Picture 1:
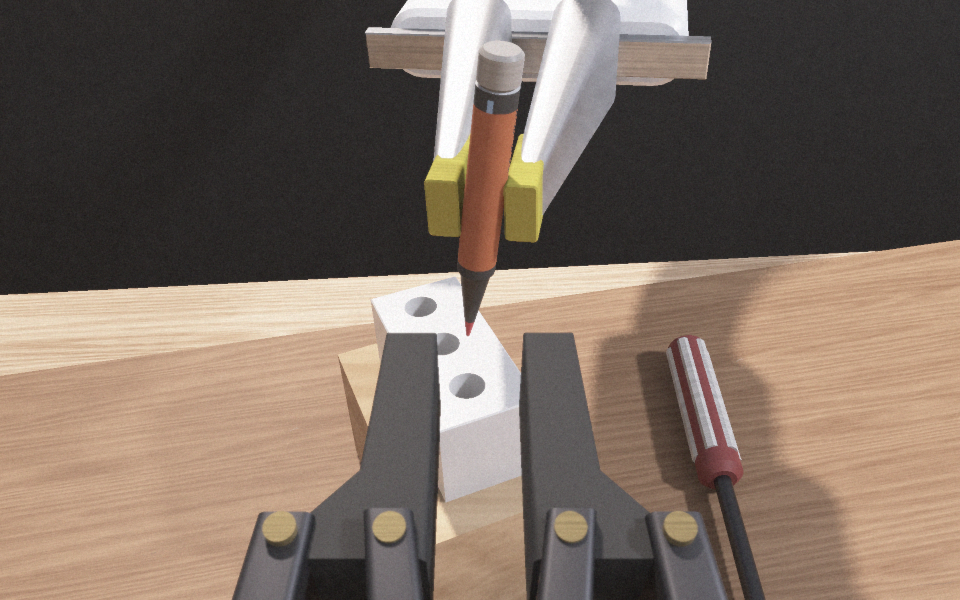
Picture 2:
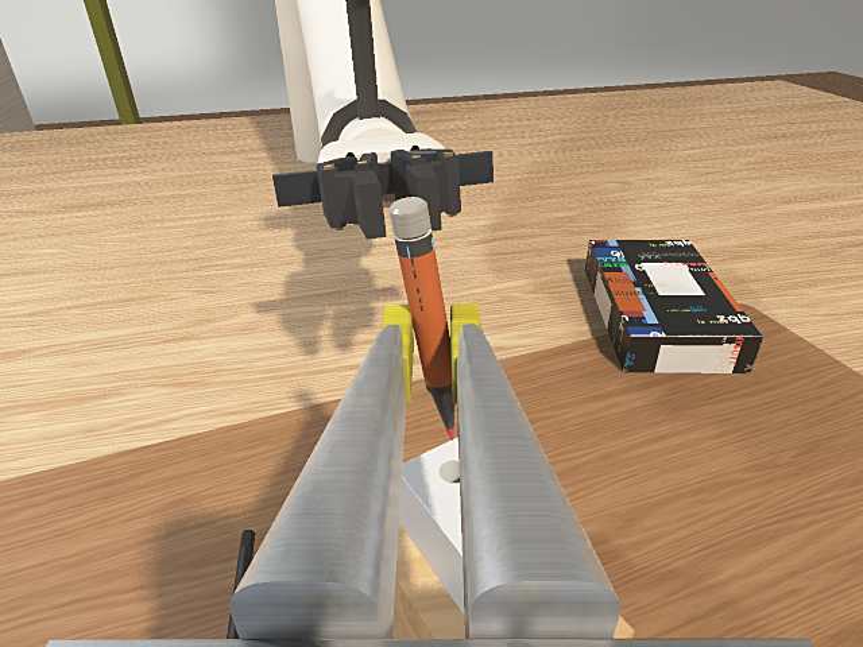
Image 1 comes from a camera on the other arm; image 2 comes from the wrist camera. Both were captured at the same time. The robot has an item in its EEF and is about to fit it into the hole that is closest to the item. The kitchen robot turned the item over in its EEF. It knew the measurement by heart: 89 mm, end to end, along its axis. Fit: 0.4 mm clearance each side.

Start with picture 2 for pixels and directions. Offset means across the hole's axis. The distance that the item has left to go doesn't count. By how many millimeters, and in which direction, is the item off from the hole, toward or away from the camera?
2 mm toward the camera
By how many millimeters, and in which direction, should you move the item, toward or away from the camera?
2 mm away from the camera
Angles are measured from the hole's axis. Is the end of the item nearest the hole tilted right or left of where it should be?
right
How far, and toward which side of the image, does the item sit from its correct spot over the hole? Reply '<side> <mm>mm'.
left 1mm
